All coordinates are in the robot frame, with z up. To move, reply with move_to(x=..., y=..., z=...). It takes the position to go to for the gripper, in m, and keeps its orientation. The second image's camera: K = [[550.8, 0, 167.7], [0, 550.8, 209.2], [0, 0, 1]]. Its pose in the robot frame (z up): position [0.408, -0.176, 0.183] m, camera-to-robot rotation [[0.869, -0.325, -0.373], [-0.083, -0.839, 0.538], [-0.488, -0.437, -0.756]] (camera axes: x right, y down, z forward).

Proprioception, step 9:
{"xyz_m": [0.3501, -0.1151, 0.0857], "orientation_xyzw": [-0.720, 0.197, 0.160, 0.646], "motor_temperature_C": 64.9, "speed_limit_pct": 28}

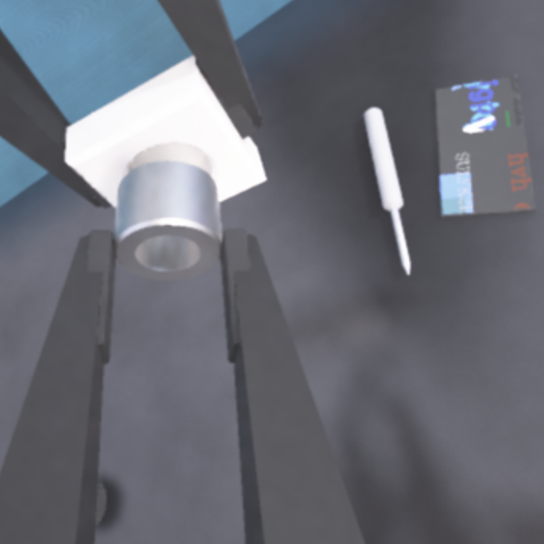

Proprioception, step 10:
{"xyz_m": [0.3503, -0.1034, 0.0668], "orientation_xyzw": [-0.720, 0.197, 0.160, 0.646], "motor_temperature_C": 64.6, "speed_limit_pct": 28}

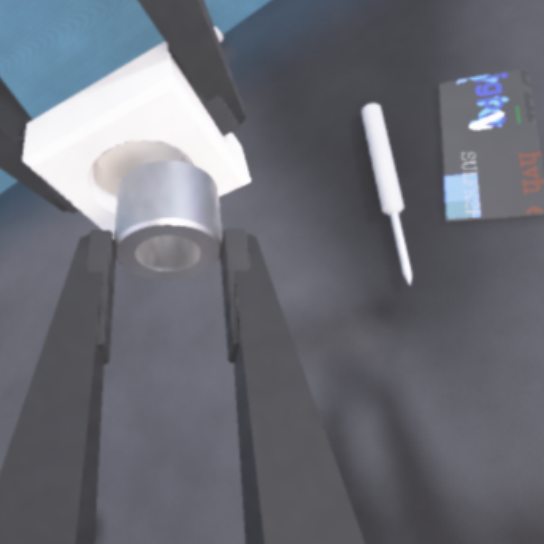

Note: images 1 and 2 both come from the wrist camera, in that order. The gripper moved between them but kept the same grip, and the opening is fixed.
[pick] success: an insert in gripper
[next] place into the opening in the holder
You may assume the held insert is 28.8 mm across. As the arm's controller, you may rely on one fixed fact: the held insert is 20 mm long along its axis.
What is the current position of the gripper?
[0.3503, -0.1034, 0.0668]
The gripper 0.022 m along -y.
move_to(x=0.3503, y=-0.1254, z=0.0668)
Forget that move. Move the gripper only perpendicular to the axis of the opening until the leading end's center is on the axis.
move_to(x=0.3431, y=-0.1039, z=0.0678)
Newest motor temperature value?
64.6 C
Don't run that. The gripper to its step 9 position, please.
move_to(x=0.3501, y=-0.1151, z=0.0857)
